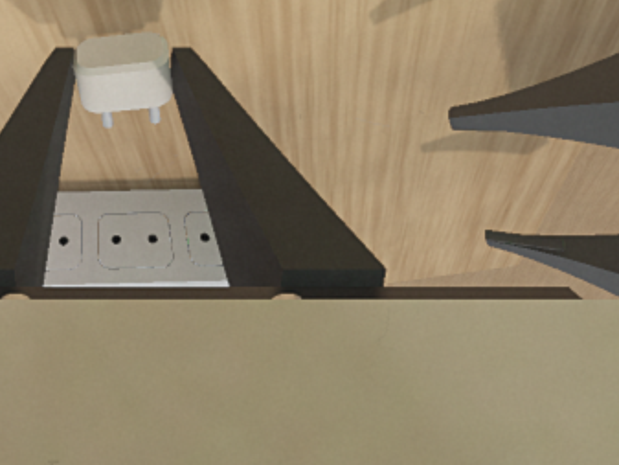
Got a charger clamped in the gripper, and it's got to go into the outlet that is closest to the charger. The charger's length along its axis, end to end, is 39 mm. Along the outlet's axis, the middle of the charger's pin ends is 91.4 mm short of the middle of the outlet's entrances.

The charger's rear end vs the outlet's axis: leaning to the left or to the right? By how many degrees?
left, 8°
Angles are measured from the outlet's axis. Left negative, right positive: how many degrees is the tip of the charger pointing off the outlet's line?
8°
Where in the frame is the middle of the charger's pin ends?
(131, 122)
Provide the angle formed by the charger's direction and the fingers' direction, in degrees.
68°
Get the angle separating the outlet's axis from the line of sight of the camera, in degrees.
29°
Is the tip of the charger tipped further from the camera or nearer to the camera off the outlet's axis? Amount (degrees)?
nearer, 1°
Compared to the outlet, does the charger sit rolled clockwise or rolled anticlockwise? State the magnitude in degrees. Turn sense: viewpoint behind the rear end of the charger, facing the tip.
clockwise, 2°
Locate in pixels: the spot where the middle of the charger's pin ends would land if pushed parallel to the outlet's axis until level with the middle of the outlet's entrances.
(126, 239)
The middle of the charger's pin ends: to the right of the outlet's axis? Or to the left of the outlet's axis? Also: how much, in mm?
left, 4 mm
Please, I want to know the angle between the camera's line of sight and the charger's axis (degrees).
42°
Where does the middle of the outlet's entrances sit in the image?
(134, 239)
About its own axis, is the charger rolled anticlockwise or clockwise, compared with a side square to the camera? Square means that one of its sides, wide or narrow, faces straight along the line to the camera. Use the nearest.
clockwise
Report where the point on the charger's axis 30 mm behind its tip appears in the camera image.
(122, 67)
